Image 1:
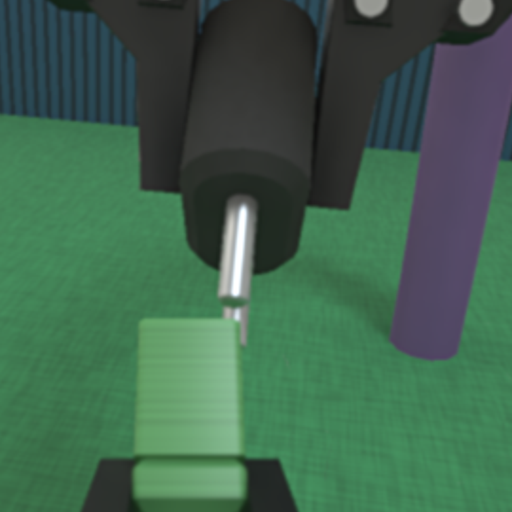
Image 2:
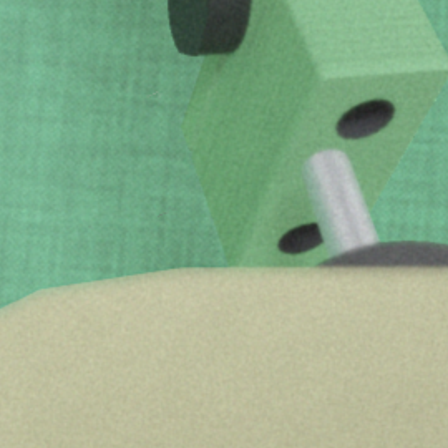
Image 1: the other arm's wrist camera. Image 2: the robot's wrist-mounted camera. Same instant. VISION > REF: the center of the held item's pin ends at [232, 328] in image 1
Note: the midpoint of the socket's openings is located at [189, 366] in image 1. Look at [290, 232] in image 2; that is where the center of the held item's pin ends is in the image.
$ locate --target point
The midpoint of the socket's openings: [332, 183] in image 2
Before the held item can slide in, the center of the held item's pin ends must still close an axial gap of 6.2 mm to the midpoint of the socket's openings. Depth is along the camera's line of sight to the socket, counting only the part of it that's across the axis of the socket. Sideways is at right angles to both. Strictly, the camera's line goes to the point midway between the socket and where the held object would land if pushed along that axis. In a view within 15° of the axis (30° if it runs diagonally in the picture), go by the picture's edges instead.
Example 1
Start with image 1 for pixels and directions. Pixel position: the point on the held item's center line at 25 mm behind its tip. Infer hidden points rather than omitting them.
[245, 189]

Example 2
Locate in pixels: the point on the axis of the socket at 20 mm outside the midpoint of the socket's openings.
[189, 253]

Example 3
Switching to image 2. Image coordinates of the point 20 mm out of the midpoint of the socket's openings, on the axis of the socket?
[399, 342]

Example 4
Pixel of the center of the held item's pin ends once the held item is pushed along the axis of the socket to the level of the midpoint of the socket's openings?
[272, 185]

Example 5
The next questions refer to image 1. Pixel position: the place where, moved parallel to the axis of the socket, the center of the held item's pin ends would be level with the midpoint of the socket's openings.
[233, 366]

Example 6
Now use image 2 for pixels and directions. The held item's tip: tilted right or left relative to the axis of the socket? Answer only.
right

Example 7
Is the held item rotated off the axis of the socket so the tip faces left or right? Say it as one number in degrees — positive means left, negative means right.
-3

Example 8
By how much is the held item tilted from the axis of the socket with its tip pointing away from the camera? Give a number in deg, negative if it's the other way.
8

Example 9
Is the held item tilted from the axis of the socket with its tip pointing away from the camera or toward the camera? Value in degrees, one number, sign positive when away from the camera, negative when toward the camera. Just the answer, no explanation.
8

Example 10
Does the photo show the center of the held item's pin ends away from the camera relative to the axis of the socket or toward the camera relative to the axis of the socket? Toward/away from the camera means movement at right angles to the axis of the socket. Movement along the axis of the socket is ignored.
toward

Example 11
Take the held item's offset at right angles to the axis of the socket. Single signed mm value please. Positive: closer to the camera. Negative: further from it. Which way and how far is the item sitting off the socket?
4

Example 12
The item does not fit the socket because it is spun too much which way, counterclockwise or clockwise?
clockwise

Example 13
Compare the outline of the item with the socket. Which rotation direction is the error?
Clockwise

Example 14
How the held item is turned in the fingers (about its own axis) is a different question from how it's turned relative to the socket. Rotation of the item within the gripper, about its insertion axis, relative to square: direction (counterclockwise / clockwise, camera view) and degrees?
clockwise, 3°

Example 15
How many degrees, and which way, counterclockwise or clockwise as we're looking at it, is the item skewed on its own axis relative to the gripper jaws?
3 degrees clockwise

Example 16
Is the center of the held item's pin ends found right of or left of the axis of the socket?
left

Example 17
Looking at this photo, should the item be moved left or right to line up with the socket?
It should be moved right.
